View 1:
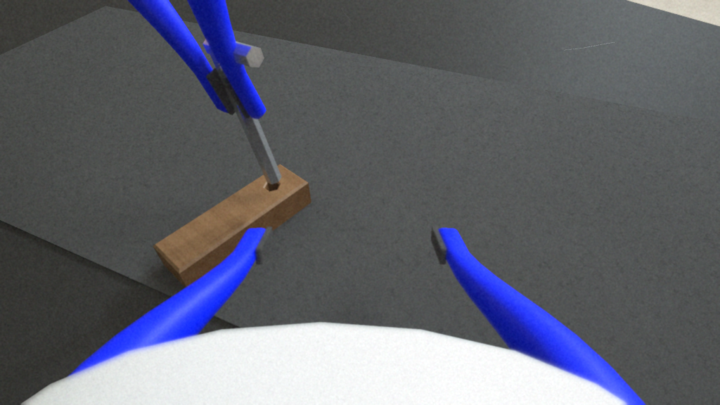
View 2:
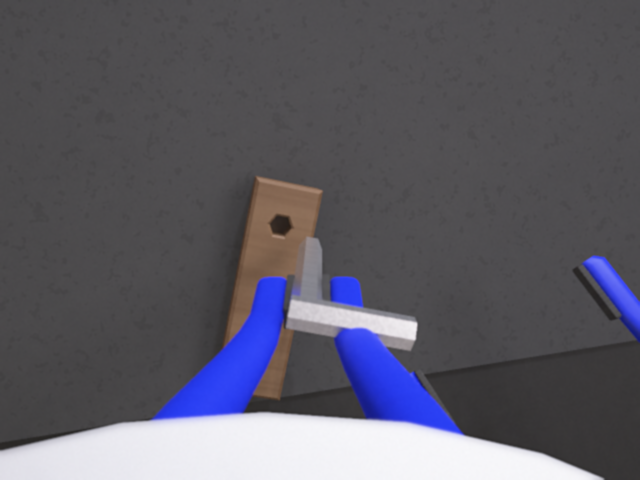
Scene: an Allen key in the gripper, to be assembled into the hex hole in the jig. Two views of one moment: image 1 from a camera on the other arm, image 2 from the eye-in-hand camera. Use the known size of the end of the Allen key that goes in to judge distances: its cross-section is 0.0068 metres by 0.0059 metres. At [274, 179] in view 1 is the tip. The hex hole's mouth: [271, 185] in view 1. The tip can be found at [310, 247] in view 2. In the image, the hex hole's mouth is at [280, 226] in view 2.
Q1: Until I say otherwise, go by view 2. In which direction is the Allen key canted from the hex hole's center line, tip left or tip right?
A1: Right
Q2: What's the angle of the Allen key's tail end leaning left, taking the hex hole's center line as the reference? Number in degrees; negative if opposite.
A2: 8
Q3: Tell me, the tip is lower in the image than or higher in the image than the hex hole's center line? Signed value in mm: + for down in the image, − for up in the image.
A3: 4.9
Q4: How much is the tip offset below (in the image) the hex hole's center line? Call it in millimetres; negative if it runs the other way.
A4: 4.9
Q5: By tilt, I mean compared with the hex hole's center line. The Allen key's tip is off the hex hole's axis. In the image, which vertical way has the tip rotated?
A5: Up
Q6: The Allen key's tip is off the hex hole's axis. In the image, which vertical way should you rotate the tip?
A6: Down
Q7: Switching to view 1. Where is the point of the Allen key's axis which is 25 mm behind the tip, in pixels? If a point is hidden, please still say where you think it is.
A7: [254, 133]
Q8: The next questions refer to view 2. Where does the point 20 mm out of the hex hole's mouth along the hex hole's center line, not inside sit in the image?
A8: [286, 234]
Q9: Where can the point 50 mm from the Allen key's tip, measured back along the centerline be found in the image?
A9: [307, 297]
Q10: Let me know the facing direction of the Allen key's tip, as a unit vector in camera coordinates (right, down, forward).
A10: [0.00, -0.20, 0.98]
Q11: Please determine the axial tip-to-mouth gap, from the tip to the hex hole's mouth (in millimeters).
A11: 11.2 mm
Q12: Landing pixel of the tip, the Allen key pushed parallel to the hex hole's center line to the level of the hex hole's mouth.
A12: [306, 241]
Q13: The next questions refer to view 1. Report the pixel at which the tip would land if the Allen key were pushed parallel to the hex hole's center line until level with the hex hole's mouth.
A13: [278, 197]
